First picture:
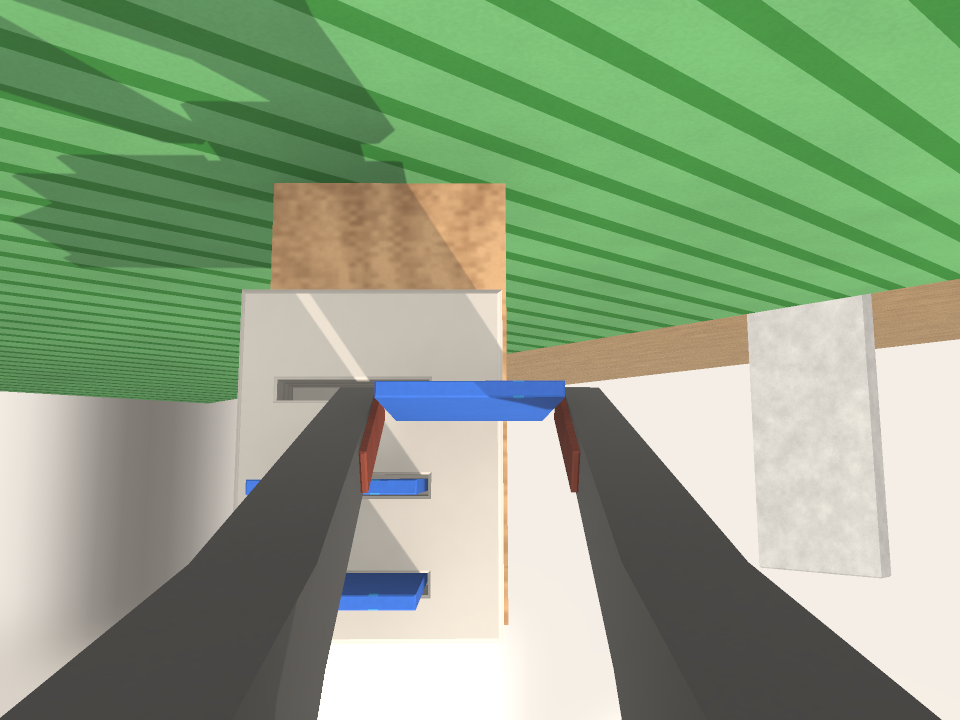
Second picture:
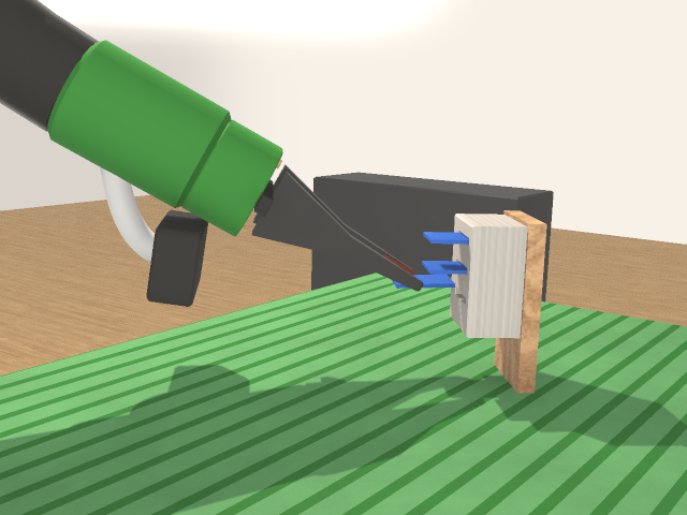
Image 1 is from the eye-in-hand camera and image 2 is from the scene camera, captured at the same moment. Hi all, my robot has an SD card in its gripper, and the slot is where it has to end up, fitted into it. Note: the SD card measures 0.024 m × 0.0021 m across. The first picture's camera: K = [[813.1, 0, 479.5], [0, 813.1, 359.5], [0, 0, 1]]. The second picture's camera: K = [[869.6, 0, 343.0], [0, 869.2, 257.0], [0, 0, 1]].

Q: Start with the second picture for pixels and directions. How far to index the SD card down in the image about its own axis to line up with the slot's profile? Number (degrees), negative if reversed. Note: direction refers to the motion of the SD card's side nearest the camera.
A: 0
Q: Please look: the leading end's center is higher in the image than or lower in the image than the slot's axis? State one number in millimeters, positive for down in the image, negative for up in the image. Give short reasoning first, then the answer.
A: Leading end at (451, 280), slot at (460, 296)
Gap along the axis ≈ 1.3 mm
Pushed straight in, it lands at (453, 280)
Its miss has a component of 15.7 px up in the image
Scale that way ≈ 1.84 px/mm
Offset = 15.7 / 1.84 = 8.5 mm
Answer: -8.5
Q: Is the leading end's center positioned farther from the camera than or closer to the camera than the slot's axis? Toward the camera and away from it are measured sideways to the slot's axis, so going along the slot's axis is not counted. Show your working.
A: Leading end at (451, 280), slot at (460, 296)
Gap along the axis ≈ 1.3 mm
Pushed straight in, it lands at (453, 280)
Its miss has a component of 7.1 px farther from the camera
Scale that way ≈ 0.4 px/mm
Offset = 7.1 / 0.4 = 17.7 mm
Answer: Farther
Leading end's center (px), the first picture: (469, 414)
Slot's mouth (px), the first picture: (352, 389)
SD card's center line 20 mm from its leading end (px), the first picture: (469, 400)
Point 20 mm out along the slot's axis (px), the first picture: (332, 374)
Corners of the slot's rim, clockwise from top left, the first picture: (276, 379), (429, 379), (429, 400), (276, 400)
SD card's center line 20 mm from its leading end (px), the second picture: (415, 281)
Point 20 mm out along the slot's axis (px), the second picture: (423, 296)
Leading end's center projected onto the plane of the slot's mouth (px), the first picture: (469, 415)
